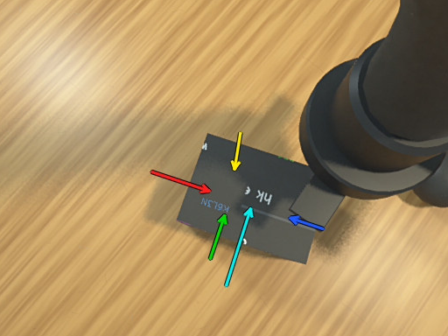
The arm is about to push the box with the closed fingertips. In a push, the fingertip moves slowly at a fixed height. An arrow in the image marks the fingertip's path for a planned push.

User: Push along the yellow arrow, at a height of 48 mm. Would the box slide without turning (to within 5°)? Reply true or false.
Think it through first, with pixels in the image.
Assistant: The push goes from (240, 133) to (234, 169).
In the image, it goes mostly down.
The center of mass is at (252, 201).
The push's line passes left of the center of mass.
Pushing down, left of the center of mass, turns it counterclockwise.
Answer: false
